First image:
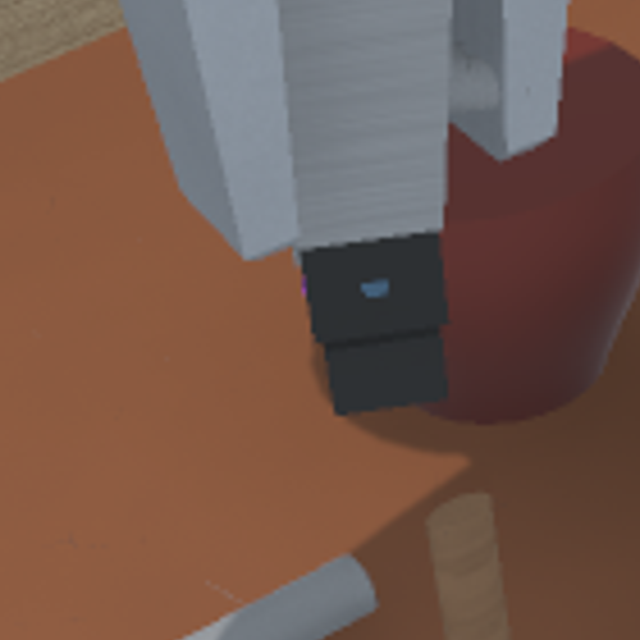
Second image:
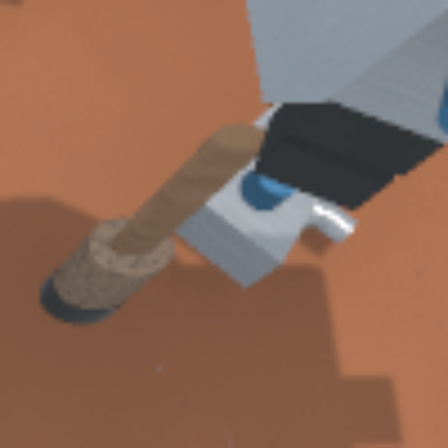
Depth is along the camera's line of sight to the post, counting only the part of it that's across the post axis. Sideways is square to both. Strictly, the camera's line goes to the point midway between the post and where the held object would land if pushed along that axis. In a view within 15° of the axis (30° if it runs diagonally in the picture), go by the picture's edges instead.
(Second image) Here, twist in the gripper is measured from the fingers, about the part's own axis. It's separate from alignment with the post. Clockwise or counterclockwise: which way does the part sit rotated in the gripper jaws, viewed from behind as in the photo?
Clockwise

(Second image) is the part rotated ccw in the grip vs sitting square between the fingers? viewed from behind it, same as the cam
no

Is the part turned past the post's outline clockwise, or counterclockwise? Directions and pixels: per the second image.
clockwise

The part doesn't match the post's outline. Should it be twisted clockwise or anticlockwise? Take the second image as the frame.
anticlockwise

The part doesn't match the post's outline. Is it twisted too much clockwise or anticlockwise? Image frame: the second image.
clockwise

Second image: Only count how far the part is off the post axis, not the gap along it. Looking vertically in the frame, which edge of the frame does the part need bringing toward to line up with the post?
The top edge

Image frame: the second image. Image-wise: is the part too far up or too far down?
Too far down

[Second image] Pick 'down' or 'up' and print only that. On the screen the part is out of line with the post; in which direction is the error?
down

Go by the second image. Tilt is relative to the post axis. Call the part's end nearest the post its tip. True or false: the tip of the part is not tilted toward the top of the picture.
True

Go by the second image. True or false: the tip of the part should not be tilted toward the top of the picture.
False
